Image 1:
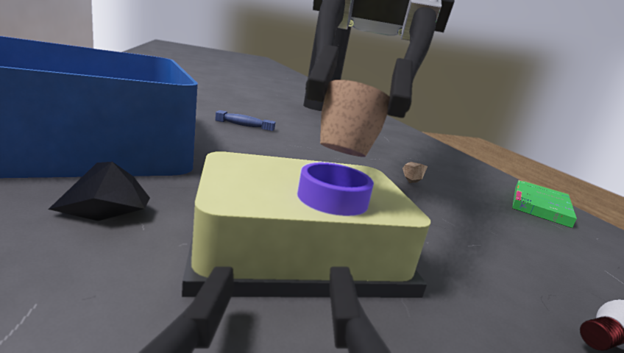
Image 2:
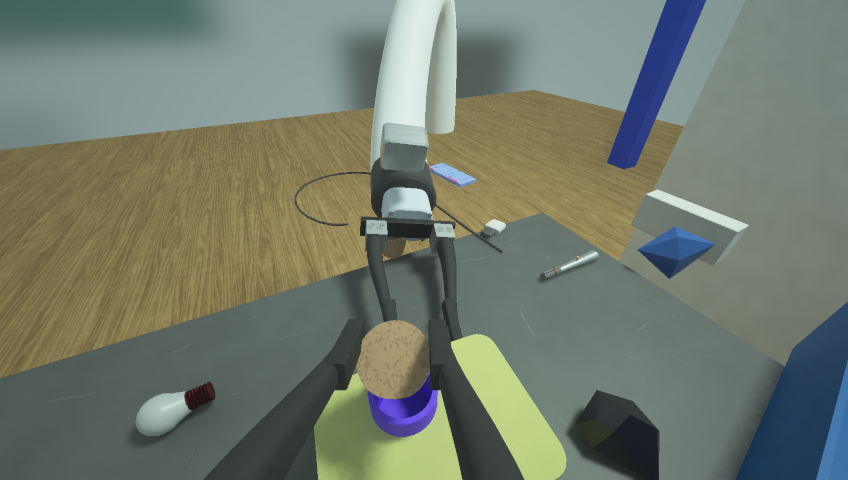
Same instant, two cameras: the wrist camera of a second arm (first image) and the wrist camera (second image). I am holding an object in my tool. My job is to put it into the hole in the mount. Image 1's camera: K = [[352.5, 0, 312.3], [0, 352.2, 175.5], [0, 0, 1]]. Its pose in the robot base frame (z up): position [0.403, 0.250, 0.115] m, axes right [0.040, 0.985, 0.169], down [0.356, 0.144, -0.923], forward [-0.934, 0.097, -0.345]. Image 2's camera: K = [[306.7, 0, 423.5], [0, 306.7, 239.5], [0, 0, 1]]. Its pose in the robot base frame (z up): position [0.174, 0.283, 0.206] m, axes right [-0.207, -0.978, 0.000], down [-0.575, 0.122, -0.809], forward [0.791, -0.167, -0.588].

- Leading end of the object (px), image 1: (342, 150)
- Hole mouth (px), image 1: (337, 174)
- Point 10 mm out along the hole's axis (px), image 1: (341, 154)
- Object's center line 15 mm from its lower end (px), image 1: (352, 117)
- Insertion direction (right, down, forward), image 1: [-0.17, 0.92, 0.34]
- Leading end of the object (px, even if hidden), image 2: (401, 367)
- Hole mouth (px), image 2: (403, 387)
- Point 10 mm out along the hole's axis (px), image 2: (402, 375)
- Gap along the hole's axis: 12.8 mm
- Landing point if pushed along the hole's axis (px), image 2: (403, 382)
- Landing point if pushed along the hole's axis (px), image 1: (337, 176)
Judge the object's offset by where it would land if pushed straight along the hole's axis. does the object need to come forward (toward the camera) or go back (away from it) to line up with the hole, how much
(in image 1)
back, 2.3 mm
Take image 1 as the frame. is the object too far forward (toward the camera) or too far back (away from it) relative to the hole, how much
too far forward, 2.3 mm
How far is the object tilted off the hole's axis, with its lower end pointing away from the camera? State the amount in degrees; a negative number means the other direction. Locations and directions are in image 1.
-22.6
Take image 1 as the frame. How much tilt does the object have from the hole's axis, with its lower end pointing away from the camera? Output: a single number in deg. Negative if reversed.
-22.6
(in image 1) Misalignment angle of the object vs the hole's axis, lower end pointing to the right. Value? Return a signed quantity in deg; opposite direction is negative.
-4.6
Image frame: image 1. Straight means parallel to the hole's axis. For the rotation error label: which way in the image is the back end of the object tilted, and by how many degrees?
Right, 4.6°
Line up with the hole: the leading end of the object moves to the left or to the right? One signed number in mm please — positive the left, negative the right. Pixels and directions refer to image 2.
0.2
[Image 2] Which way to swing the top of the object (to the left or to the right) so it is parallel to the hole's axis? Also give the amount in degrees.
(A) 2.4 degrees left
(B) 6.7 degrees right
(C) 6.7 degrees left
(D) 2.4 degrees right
B
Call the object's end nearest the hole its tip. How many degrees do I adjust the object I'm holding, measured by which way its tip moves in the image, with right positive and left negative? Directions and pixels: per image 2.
-6.7°
